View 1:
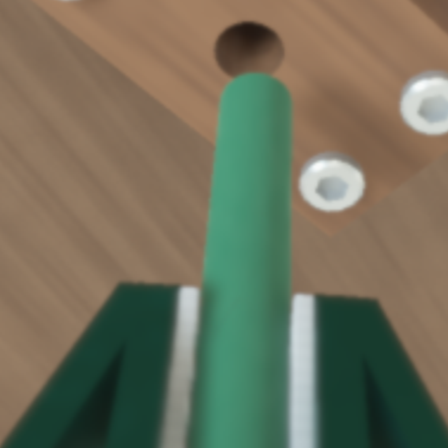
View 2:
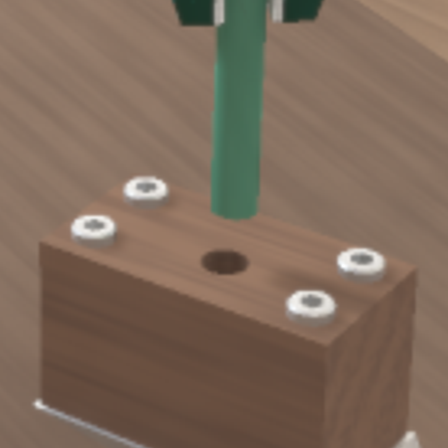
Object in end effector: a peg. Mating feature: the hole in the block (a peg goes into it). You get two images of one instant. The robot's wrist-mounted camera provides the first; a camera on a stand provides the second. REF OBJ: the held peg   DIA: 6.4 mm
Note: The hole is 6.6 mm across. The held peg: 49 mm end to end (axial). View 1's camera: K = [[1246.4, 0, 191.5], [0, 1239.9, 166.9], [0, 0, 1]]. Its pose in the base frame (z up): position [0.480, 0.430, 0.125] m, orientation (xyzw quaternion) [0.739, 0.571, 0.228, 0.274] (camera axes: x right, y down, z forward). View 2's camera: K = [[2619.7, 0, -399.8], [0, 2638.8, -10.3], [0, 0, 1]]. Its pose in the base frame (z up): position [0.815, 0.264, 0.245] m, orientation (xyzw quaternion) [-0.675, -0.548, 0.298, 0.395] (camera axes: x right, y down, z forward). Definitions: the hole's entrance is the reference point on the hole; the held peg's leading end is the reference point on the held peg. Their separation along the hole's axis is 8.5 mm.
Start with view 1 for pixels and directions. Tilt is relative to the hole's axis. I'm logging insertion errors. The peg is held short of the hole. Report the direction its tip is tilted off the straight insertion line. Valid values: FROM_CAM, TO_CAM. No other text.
FROM_CAM

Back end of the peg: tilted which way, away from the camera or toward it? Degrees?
Toward the camera, 2°

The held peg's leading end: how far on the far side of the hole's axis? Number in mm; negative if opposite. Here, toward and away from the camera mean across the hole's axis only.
0.2

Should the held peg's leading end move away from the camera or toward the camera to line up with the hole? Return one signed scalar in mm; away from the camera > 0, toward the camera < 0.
-0.2

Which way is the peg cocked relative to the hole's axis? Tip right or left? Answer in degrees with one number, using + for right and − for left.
-1
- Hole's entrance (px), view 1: (249, 52)
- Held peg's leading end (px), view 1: (256, 104)
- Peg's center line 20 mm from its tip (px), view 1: (248, 242)
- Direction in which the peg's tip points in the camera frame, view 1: [0.07, -0.56, 0.82]
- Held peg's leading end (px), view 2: (234, 208)
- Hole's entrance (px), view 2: (224, 262)
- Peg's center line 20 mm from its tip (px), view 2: (239, 75)
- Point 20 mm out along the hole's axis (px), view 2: (228, 133)
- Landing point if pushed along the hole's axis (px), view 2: (232, 262)
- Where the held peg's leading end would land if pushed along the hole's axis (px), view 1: (260, 54)
